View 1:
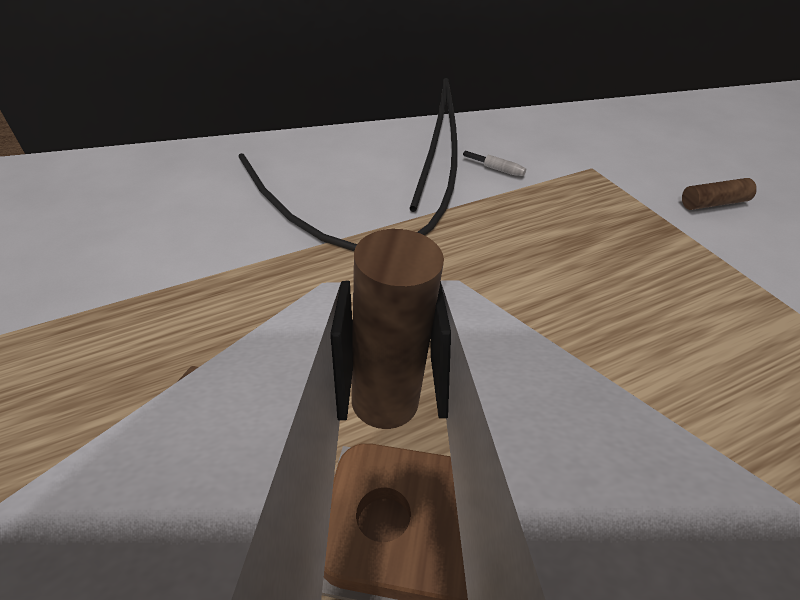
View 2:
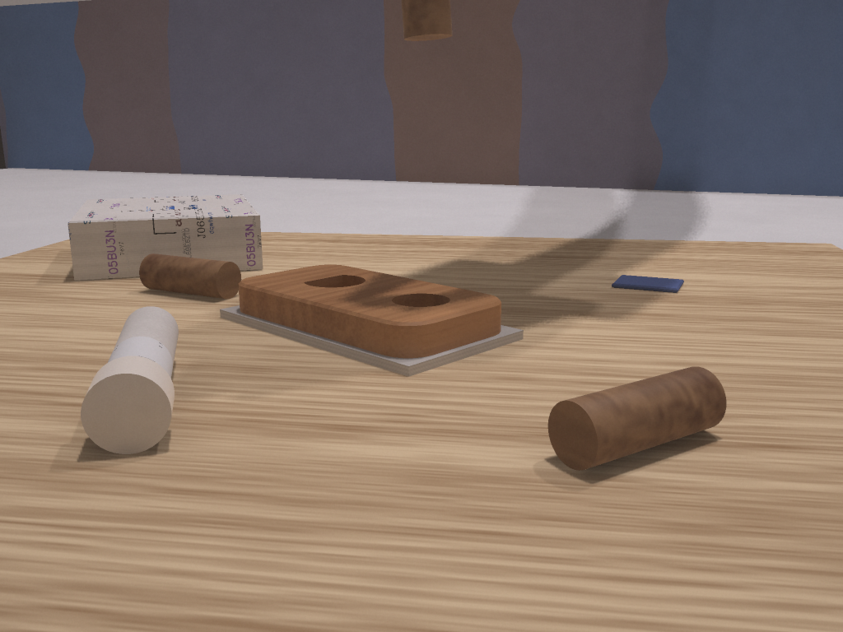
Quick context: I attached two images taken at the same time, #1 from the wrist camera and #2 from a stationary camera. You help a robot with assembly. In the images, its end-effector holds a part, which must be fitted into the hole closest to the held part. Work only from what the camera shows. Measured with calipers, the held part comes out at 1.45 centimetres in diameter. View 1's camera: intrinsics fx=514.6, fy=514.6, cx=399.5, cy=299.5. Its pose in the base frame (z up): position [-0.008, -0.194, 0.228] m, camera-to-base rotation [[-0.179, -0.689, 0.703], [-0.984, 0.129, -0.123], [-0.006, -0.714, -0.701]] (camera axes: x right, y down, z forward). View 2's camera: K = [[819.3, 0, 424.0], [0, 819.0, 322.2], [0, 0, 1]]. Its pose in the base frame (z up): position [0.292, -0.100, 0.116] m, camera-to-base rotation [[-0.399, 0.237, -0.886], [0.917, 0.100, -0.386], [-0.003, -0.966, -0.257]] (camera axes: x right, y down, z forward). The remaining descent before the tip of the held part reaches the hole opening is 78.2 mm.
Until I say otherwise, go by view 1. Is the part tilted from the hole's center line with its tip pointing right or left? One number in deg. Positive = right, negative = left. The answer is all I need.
-5

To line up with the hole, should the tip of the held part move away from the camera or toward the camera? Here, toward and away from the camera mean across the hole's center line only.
Away

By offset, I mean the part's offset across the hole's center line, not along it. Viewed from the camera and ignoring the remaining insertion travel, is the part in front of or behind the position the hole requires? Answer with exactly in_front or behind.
in_front

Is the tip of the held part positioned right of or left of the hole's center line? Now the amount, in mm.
Right, 2.1 mm

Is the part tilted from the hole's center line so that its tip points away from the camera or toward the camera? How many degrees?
0 degrees

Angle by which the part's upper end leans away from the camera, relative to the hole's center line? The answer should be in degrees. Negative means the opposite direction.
0

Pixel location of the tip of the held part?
(385, 399)

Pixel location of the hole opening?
(383, 513)

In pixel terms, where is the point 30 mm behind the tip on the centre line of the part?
(394, 298)

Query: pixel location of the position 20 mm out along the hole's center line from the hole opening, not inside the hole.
(381, 486)

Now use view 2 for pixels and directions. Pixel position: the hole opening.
(421, 299)

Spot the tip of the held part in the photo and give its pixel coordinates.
(428, 37)

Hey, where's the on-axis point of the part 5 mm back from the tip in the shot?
(427, 19)

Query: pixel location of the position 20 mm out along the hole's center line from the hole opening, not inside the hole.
(420, 236)

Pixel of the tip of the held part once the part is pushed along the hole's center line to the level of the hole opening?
(428, 293)

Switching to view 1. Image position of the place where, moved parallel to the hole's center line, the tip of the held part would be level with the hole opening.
(391, 540)
